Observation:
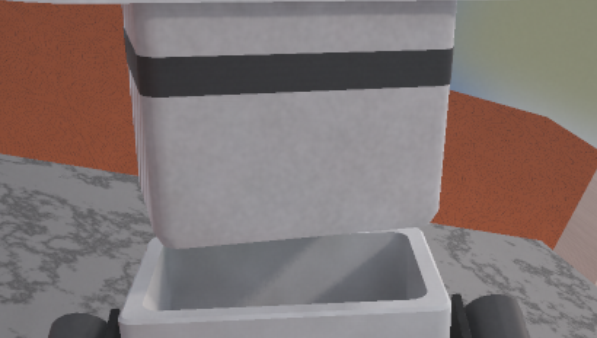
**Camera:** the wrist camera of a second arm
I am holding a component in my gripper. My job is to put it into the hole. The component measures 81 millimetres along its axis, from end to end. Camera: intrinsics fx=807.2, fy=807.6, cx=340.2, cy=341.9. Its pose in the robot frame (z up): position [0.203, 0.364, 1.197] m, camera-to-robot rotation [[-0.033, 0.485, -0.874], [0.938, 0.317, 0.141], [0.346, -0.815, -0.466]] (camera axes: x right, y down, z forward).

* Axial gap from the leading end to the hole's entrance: 0.0076 m
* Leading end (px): [284, 207]
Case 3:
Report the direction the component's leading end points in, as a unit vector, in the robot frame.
[-0.01, 0.32, -0.95]
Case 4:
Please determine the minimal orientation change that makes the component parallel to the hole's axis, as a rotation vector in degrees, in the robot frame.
[3, 0, 0]
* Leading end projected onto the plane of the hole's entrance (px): [287, 268]
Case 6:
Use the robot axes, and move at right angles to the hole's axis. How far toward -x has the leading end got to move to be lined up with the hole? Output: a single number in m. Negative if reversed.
0.0002
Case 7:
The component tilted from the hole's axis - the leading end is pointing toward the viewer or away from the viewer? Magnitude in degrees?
Away, 1°
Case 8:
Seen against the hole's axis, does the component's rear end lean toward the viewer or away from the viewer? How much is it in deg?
Toward, 1°
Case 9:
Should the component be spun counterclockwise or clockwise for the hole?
Clockwise
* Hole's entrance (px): [286, 267]
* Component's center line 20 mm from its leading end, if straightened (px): [273, 20]
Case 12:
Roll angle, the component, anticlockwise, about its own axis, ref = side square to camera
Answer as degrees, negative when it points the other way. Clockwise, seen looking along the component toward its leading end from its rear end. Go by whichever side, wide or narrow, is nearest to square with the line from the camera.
13
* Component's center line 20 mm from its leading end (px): [282, 20]
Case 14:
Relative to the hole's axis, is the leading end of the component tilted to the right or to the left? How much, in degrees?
Left, 3°
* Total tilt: 3°
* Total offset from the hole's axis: 0.0003 m
